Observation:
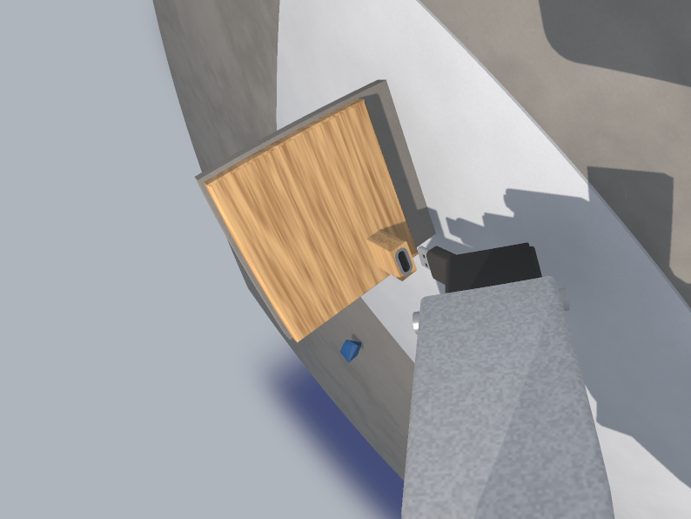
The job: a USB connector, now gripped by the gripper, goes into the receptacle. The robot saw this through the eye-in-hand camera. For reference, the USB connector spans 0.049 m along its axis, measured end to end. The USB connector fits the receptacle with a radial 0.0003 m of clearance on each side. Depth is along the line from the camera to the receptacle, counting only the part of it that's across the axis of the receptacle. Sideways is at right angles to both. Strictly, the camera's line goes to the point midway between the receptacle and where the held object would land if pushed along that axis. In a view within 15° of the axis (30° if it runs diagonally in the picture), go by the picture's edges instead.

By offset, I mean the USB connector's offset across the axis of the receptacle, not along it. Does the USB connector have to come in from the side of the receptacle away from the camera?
Yes

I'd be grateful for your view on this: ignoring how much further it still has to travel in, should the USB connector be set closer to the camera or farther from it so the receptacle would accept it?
closer

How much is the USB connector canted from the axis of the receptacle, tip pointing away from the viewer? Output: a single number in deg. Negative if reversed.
0

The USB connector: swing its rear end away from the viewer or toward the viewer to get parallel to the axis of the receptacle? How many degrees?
0°
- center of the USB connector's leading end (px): (421, 255)
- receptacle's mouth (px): (404, 261)
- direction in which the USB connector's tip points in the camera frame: [-0.66, -0.21, 0.73]
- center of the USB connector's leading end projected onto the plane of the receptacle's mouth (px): (415, 252)
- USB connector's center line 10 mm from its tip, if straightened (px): (440, 265)
